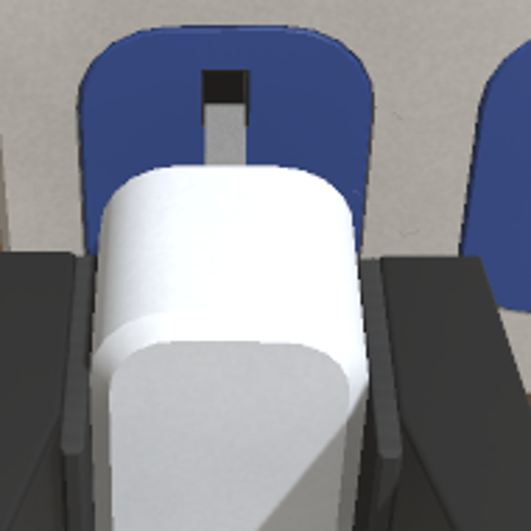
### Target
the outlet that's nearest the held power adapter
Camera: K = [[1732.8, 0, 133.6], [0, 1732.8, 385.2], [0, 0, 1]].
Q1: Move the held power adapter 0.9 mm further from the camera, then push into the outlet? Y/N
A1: Yes. It's already straight, so go ahead.
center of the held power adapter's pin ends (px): [221, 212]
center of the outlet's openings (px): [223, 182]
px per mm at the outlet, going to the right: 8.9
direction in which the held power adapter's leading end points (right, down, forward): [0.03, -0.68, 0.74]
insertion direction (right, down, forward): [0.02, -0.69, 0.73]
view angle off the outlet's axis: 37°
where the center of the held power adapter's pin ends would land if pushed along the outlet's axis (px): [220, 175]
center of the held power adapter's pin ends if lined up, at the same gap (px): [224, 218]
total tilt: 1°
